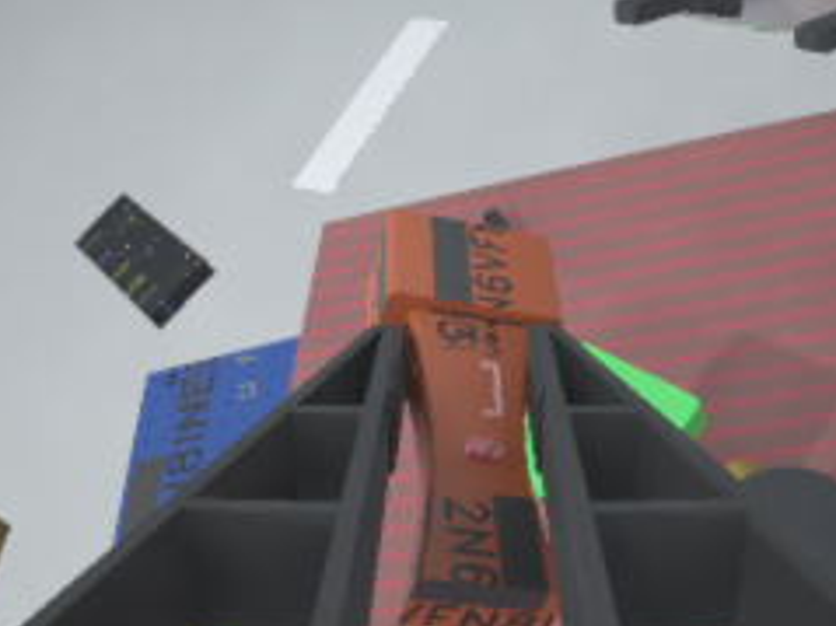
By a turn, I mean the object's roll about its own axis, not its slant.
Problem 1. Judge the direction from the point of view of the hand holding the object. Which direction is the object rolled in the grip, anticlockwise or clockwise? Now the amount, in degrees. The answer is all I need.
15° clockwise
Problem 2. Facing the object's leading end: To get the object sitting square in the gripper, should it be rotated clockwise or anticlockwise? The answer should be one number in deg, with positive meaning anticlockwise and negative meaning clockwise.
-15
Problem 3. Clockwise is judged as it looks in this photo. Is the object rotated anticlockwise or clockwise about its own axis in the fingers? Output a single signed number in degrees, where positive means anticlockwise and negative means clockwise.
-15
